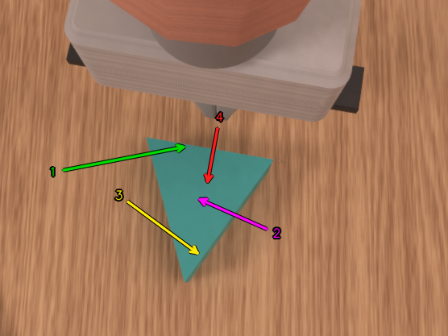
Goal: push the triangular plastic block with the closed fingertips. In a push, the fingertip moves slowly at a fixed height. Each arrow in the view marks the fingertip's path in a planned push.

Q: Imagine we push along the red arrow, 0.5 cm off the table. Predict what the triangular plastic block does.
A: It slides along with almost no turn.
